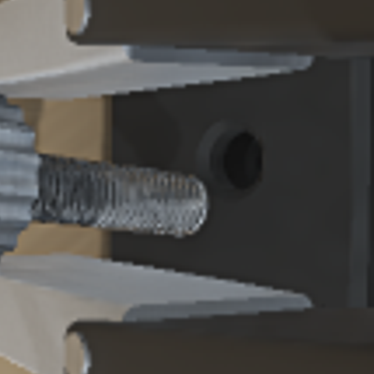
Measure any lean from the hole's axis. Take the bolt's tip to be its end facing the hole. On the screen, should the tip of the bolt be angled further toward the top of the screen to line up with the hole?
Yes

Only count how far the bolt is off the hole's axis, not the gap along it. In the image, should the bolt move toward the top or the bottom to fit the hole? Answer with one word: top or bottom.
top

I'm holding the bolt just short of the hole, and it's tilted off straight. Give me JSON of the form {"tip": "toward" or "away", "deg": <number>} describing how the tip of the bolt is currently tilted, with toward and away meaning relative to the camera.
{"tip": "toward", "deg": 8}

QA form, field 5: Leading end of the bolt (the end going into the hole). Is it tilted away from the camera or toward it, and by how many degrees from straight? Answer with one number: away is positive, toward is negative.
-8°

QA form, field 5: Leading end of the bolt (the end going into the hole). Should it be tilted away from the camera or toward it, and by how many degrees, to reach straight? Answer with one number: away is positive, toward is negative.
8°

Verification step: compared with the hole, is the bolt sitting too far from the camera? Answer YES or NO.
YES

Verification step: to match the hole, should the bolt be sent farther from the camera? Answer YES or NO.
NO
